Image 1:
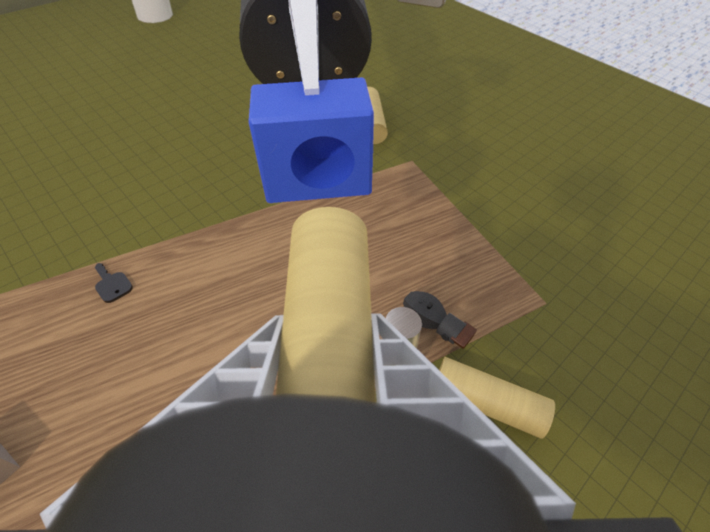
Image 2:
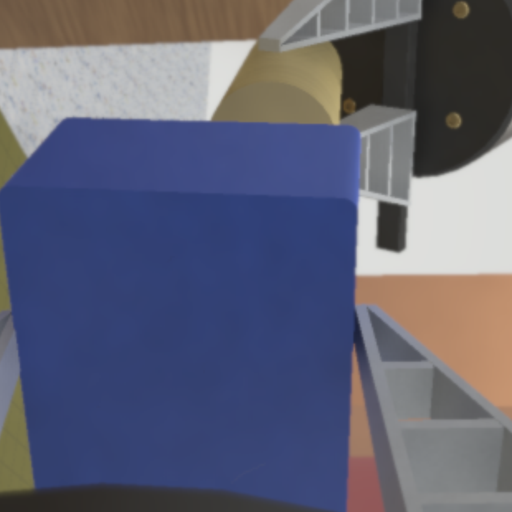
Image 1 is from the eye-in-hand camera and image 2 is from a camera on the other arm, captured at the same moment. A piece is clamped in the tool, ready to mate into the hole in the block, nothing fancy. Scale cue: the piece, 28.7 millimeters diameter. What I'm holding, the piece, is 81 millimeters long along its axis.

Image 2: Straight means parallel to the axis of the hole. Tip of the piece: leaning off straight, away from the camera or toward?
Toward
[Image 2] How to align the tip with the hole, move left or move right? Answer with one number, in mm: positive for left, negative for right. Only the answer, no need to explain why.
5.9
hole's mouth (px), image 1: (322, 163)
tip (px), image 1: (329, 234)
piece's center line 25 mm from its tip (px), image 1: (328, 287)
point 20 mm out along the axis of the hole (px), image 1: (325, 192)
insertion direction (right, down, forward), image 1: [-0.11, -0.76, 0.64]
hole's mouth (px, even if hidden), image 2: (206, 251)
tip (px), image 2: (270, 147)
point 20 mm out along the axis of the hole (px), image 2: (223, 202)
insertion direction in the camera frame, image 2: [-0.12, 0.41, -0.90]
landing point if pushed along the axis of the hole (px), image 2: (241, 255)
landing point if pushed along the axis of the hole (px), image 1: (321, 153)
